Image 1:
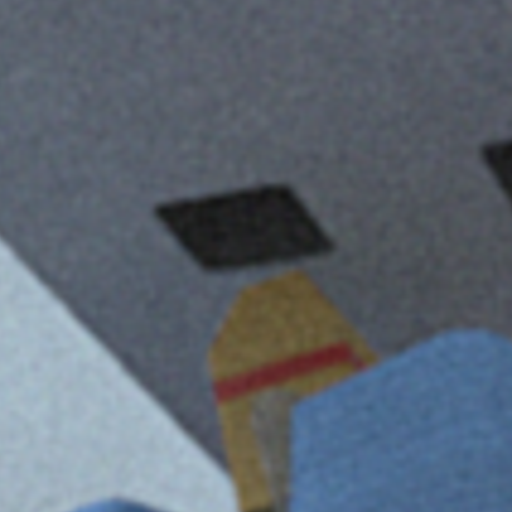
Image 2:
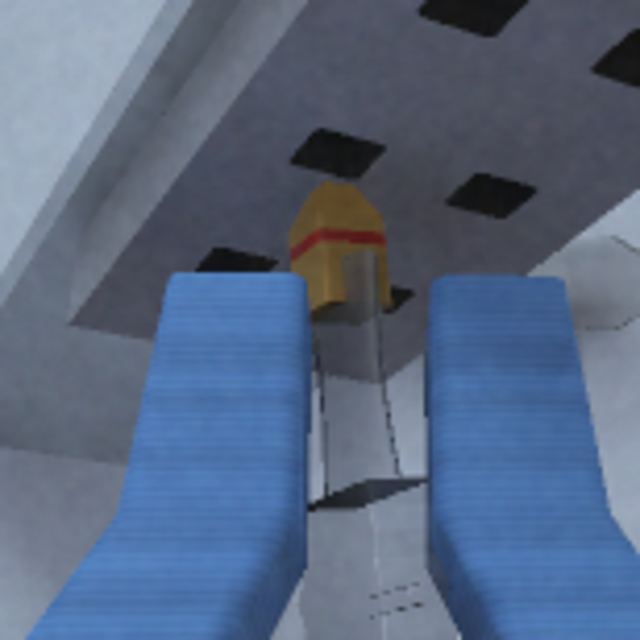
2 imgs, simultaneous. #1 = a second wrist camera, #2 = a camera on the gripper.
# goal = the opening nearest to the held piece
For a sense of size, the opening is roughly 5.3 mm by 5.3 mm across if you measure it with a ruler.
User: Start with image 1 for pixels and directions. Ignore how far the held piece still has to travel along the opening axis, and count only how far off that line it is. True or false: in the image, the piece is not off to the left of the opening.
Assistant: True
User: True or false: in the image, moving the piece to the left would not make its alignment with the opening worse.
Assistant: True
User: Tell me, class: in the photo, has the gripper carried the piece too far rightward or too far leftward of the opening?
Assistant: It has carried it too far rightward.
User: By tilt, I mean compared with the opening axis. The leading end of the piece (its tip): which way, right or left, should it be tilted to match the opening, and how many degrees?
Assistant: Right, 11.2°
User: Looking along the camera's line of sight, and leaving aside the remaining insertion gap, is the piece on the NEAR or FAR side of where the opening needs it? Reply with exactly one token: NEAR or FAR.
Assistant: FAR
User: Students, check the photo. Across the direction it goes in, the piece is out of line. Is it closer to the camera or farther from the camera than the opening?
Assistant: Farther
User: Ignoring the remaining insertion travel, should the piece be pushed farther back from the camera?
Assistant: No.
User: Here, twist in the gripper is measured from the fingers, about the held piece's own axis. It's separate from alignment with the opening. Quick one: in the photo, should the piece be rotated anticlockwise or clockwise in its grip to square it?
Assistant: It should be rotated anticlockwise in its grip.
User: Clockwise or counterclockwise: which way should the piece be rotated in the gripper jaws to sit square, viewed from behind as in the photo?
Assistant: Counterclockwise
